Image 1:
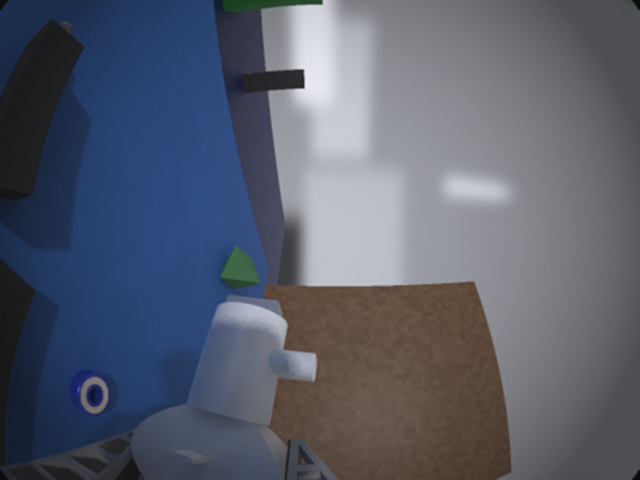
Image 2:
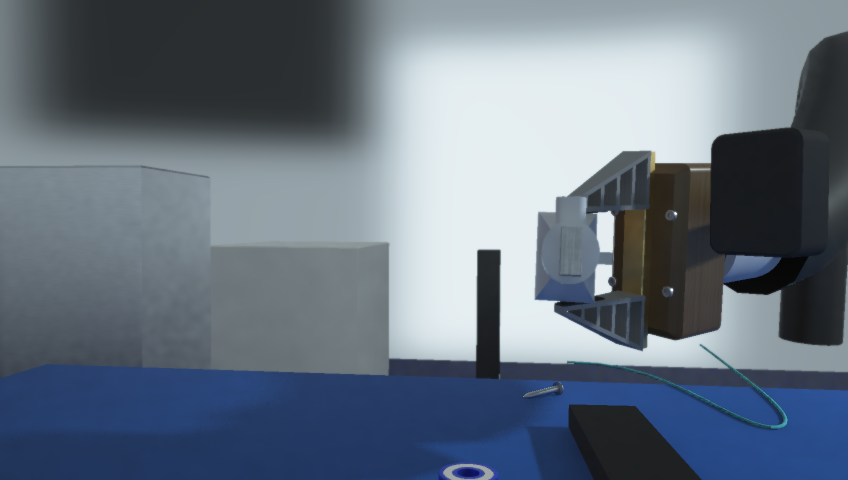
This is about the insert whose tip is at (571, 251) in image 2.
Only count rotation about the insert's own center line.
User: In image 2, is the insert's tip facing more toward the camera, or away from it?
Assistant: toward

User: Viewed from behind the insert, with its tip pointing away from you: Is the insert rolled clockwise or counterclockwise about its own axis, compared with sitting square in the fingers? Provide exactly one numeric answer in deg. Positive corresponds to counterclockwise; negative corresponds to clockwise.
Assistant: 1
